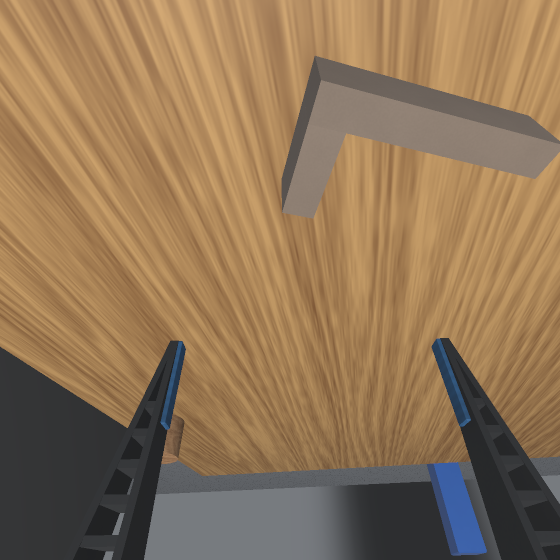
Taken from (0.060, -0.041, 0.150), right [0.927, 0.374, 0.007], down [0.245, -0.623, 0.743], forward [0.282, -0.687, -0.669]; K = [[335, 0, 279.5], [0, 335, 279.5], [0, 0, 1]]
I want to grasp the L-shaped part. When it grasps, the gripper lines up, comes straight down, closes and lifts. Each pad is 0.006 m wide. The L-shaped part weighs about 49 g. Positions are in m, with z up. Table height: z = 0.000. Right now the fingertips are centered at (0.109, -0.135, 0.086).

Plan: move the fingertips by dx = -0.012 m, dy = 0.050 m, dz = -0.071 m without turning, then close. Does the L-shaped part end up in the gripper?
No

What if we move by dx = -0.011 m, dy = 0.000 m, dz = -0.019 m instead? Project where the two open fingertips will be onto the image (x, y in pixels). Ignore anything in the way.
(165, 296) and (395, 294)

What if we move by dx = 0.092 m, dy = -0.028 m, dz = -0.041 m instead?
(349, 336) and (505, 335)

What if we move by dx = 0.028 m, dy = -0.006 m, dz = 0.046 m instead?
(244, 503) and (539, 500)

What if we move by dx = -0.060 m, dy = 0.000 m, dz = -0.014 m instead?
(12, 275) and (277, 272)
